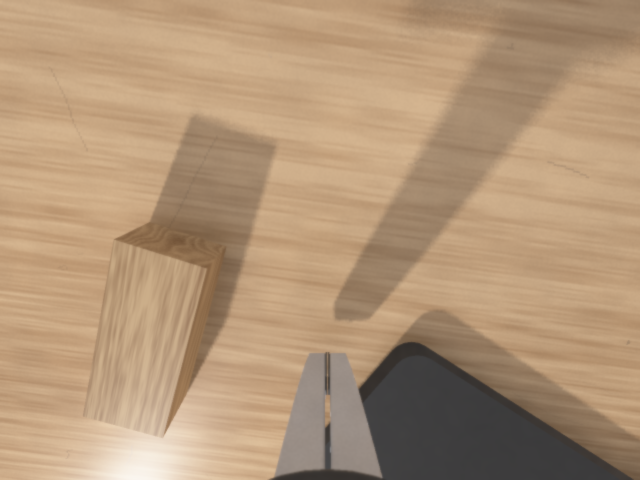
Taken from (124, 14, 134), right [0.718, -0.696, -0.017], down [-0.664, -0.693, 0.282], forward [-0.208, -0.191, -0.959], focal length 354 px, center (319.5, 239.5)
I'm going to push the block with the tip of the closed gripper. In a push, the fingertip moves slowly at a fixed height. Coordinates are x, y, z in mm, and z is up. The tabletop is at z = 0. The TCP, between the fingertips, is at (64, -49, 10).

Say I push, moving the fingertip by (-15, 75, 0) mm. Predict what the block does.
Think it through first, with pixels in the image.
The push goes from (327, 360) to (159, 258).
In the image, it goes mostly left.
The center of mass is at (156, 329).
The push's line passes above the center of mass.
Pushing left, above the center of mass, turns it counterclockwise.
Answer: It slides, and turns counterclockwise by about 40° (seen from above).
